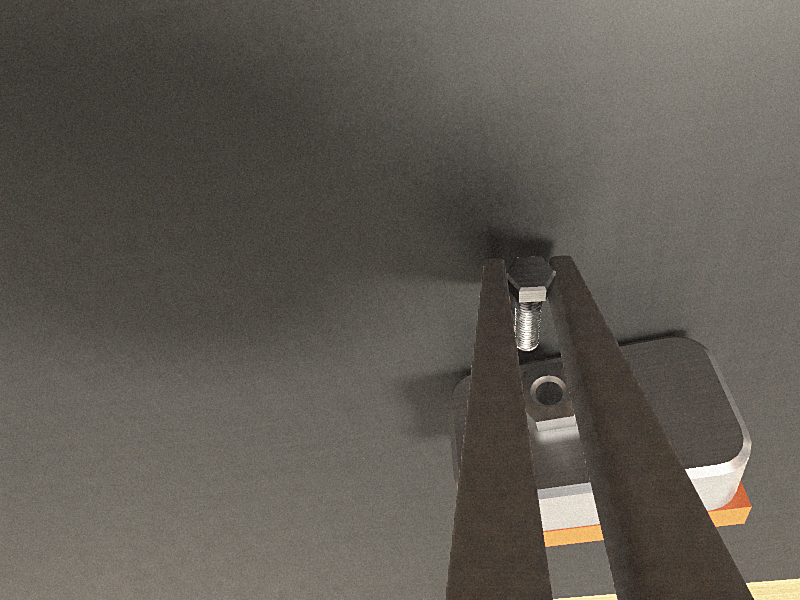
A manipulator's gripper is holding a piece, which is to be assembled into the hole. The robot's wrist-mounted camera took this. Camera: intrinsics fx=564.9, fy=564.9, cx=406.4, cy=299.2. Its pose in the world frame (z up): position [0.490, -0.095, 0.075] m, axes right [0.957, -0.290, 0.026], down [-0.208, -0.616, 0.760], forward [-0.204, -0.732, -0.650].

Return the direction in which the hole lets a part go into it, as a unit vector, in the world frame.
[0.00, -1.00, 0.00]
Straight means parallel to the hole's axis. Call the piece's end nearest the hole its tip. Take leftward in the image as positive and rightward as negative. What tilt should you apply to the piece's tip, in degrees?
-9°
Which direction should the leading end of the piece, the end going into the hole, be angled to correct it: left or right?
right
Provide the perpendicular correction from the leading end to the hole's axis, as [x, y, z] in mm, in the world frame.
[2.2, 0.0, 4.9]
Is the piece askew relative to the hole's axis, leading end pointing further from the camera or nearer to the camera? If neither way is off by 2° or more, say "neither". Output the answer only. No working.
Further
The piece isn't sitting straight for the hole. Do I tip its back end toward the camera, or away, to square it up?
Away
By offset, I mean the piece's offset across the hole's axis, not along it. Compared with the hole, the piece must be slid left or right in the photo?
Right
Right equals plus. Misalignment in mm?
-2.1 mm
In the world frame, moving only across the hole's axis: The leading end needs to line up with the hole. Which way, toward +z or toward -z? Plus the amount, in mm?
4.9 mm +z
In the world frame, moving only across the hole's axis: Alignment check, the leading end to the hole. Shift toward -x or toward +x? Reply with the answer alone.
+x
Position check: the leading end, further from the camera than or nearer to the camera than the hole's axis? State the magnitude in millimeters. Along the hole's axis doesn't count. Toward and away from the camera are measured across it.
4.9 mm further
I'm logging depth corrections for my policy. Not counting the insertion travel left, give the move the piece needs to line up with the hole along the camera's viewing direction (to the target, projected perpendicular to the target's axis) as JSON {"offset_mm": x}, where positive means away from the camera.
{"offset_mm": -4.9}
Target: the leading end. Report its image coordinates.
(526, 341)
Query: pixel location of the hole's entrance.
(548, 391)
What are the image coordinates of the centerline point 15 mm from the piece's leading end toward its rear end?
(529, 295)
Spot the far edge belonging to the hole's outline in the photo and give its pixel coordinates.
(545, 379)
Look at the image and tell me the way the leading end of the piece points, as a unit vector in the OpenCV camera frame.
[0.13, 0.61, 0.78]
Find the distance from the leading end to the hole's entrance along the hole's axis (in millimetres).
12.5
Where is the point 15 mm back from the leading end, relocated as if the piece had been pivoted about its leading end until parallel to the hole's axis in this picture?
(515, 295)
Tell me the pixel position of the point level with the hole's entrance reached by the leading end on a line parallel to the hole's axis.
(534, 373)
